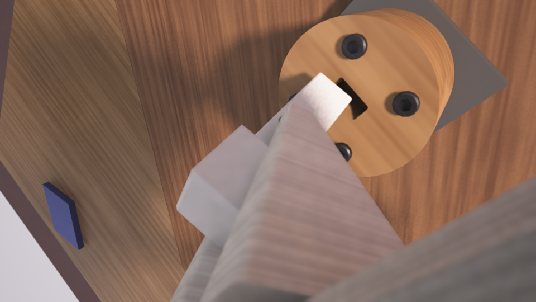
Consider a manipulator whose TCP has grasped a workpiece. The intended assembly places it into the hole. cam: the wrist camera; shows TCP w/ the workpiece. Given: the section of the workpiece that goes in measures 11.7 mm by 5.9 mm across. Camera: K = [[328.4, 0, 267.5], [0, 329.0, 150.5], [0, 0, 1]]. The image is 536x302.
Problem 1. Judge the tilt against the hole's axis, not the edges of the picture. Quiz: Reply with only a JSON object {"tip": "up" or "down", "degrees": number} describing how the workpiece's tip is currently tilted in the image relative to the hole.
{"tip": "up", "degrees": 13}

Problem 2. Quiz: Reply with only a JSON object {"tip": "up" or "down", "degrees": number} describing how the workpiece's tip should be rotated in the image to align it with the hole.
{"tip": "down", "degrees": 13}

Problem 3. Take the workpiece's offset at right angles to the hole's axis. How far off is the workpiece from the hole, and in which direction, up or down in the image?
2 mm up

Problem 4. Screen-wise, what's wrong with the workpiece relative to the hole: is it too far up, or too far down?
It's too far up on the screen.

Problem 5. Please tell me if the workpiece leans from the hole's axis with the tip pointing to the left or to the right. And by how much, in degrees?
Right, 1 degree

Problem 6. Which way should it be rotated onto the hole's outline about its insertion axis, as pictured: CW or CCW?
CW

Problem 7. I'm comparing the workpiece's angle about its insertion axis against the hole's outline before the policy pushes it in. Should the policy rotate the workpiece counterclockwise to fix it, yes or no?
No.

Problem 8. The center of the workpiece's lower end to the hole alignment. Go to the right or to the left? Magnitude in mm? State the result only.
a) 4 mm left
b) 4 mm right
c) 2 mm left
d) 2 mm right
b
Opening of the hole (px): (347, 98)
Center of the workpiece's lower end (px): (330, 92)
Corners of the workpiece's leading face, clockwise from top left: (319, 71), (352, 98), (340, 111), (309, 85)
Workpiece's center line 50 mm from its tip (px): (220, 214)
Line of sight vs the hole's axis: 25 degrees
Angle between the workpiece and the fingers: 33 degrees
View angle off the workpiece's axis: 37 degrees
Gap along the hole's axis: 3 mm
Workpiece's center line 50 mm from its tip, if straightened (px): (213, 164)
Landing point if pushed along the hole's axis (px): (335, 89)
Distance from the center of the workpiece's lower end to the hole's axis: 5 mm
